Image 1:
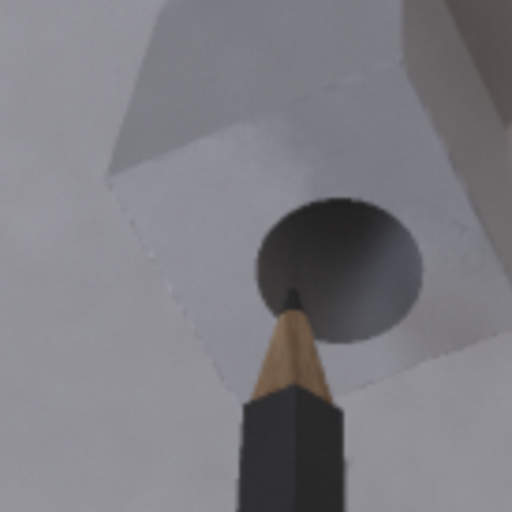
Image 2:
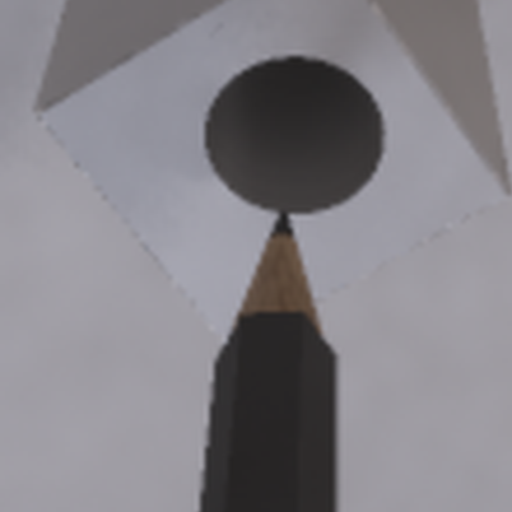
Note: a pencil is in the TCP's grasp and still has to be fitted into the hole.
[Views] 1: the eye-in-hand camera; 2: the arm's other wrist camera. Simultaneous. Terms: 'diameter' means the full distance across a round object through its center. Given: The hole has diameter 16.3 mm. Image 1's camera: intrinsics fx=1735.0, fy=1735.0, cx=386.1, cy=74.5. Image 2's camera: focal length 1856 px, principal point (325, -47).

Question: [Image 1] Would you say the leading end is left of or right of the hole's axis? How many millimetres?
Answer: left, 4 mm
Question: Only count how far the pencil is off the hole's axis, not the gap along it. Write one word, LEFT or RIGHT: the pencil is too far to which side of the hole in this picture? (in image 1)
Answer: LEFT
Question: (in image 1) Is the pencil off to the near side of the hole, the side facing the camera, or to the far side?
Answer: near
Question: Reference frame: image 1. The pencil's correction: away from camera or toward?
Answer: Away from the camera.
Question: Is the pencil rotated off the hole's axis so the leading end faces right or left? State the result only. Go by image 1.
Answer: left
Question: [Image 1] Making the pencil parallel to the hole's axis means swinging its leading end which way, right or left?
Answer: right
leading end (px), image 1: (293, 292)
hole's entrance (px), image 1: (339, 272)
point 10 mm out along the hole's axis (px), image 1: (336, 328)
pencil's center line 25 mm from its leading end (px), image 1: (290, 454)
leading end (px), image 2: (283, 216)
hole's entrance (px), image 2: (294, 137)
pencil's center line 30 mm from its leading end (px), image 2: (272, 421)
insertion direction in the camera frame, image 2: [0.00, -0.40, 0.92]
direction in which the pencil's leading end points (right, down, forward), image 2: [0.00, -0.36, 0.93]
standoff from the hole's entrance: 6 mm
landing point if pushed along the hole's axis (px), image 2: (284, 179)
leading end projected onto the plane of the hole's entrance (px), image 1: (296, 257)
